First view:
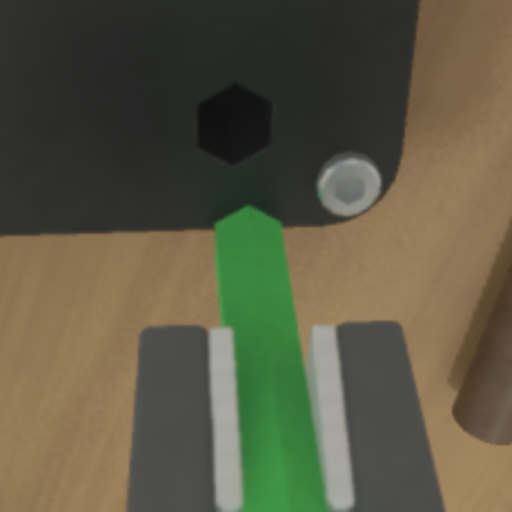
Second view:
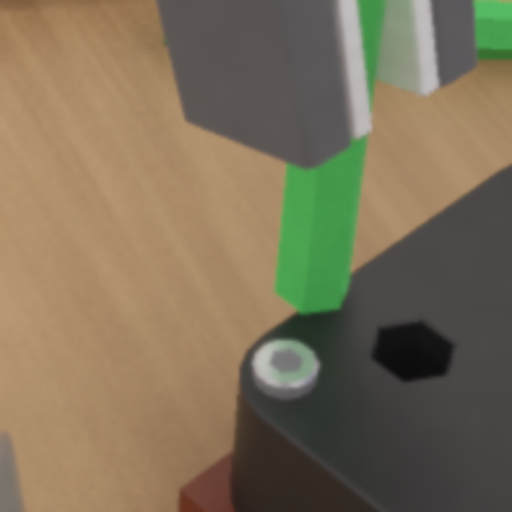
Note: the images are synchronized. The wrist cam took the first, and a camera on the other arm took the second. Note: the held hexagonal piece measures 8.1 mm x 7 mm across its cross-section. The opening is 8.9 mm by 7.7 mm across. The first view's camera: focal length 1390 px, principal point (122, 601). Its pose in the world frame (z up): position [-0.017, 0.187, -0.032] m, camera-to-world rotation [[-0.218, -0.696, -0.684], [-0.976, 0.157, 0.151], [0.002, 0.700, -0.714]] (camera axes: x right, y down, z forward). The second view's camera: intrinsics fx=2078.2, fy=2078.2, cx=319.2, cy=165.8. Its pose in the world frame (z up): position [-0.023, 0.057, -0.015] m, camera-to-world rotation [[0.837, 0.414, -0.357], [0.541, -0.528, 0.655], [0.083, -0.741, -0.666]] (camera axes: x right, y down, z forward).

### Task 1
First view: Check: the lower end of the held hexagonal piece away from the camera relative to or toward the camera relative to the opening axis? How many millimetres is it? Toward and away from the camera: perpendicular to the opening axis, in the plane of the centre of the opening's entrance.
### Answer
Away, 12.8 mm
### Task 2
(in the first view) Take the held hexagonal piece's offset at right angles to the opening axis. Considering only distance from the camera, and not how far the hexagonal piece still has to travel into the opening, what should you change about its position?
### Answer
Move it closer to the camera
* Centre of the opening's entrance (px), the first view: (234, 126)
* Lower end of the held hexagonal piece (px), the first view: (246, 238)
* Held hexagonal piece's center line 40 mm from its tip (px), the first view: (277, 472)
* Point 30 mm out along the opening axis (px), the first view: (254, 284)
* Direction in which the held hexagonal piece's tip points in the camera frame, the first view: [0.00, -0.70, 0.71]
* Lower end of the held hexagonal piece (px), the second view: (311, 289)
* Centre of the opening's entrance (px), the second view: (412, 349)
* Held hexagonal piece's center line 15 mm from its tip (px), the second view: (323, 182)
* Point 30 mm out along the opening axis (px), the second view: (450, 125)
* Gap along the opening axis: 0.2 mm
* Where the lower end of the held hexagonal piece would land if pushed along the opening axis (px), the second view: (311, 290)
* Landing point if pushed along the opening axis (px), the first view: (246, 237)
